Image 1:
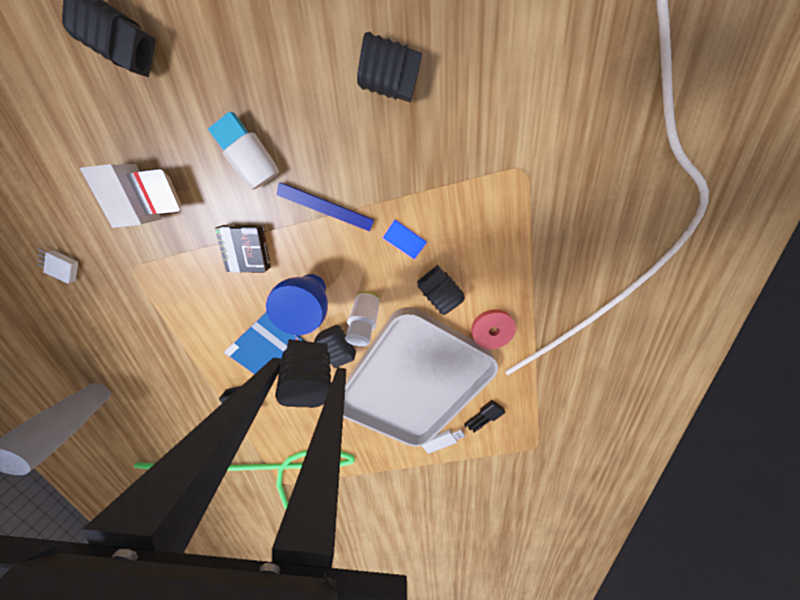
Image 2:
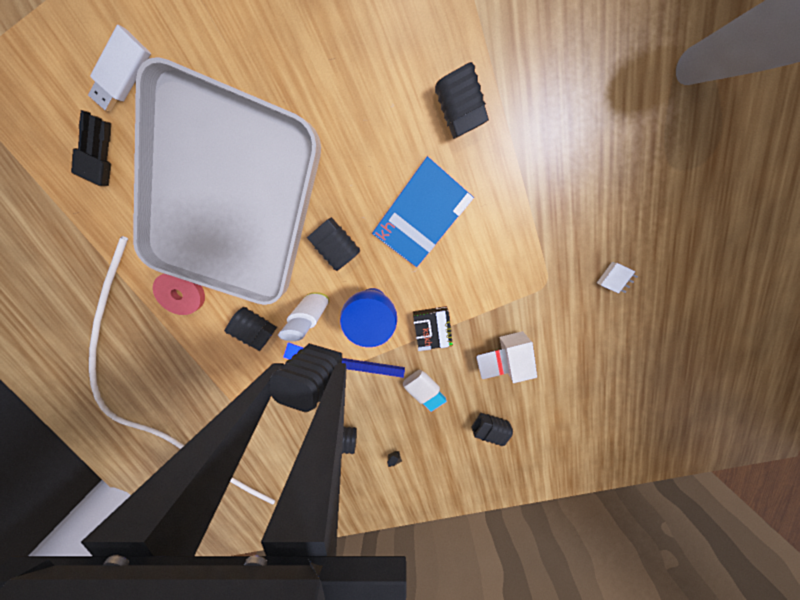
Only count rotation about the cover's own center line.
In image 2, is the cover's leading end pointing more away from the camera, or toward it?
Away

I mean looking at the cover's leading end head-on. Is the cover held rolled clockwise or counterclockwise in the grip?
Counterclockwise
